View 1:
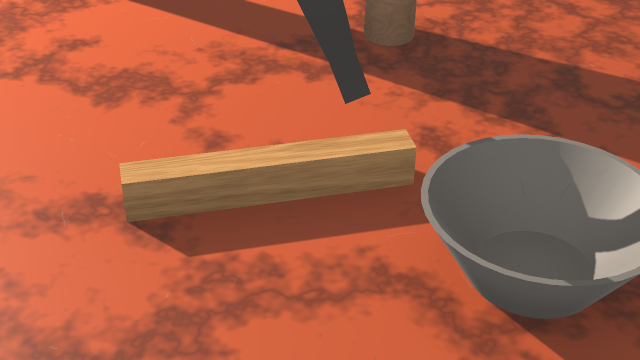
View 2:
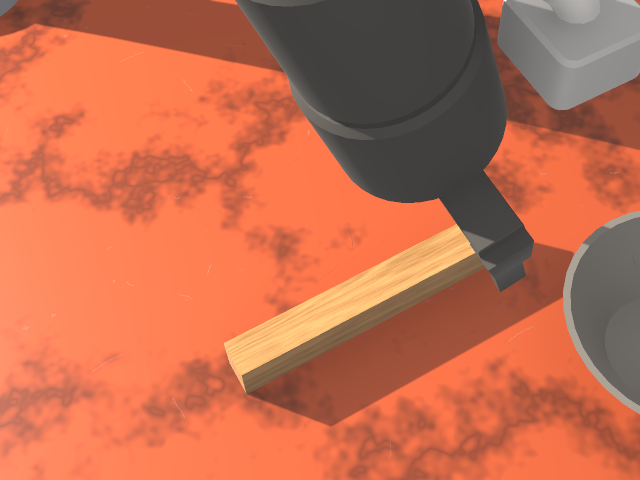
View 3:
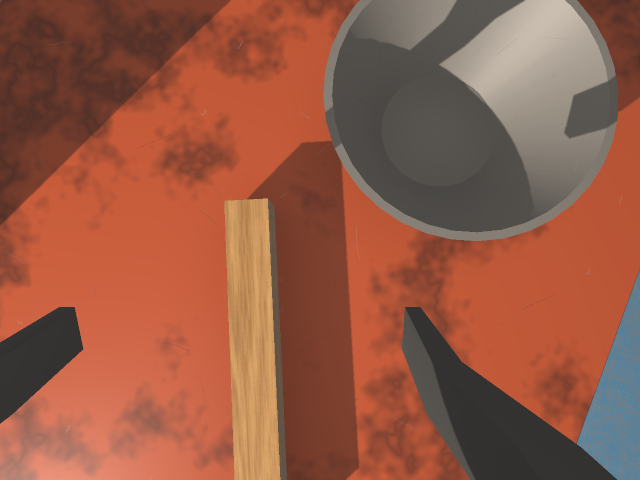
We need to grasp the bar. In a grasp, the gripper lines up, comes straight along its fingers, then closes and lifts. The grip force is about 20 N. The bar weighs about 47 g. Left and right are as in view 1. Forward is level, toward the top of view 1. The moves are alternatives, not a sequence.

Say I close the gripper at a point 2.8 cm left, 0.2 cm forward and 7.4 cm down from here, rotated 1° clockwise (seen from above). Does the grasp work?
Yes.

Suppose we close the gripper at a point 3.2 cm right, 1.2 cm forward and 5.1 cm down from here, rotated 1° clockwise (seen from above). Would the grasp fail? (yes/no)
yes

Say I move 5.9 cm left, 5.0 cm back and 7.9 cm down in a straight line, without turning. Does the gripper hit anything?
Yes.

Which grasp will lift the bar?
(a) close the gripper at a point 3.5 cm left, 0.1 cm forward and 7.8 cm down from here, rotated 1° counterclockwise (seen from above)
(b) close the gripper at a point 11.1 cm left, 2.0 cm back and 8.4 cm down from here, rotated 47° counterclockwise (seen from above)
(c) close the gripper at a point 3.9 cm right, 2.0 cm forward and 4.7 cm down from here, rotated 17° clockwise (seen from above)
(a)

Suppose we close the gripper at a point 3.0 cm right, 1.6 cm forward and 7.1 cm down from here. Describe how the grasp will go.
It's held firmly, and lifts cleanly.

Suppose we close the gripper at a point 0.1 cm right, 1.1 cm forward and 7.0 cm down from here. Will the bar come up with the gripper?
Yes.

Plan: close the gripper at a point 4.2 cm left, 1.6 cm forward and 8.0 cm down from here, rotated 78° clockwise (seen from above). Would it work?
No

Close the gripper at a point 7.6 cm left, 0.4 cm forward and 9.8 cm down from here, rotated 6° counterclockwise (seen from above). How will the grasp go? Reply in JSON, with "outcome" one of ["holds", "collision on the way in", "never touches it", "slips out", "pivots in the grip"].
{"outcome": "collision on the way in"}
